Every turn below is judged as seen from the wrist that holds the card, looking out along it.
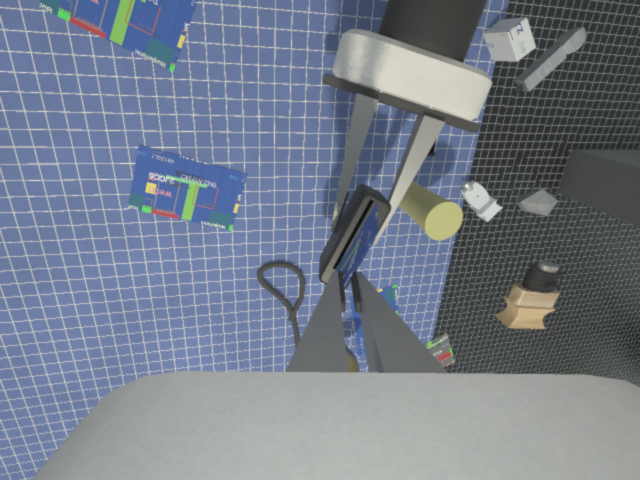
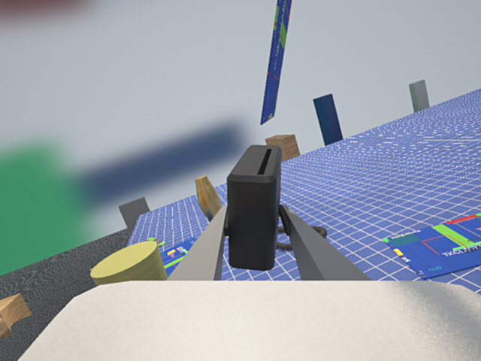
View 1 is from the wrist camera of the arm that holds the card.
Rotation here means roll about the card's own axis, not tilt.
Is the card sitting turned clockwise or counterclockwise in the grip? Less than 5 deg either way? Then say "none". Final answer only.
Clockwise
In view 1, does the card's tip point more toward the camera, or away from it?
Away
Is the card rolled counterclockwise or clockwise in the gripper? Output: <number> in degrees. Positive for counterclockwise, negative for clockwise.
-29
